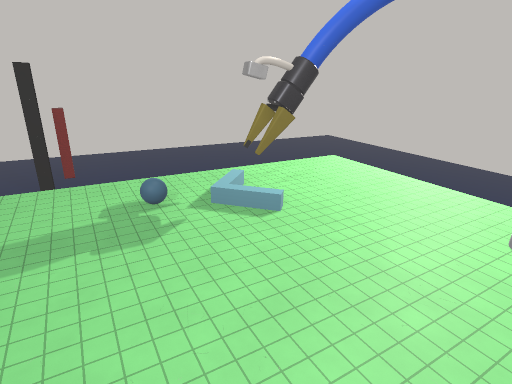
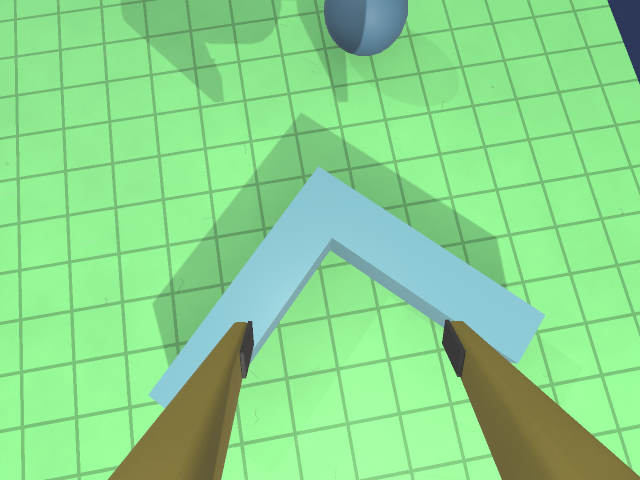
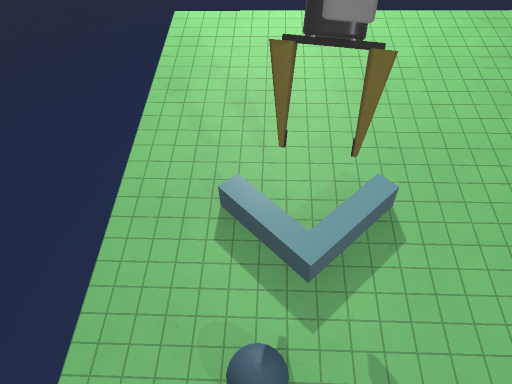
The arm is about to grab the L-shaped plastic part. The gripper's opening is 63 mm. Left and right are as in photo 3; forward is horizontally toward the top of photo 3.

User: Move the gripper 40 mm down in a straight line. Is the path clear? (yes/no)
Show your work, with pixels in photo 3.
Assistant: Path of the gripper's tip: [317, 151] to [314, 179]
Height above the table: 101 mm to 60 mm
Nothing is in the way.
Answer: yes
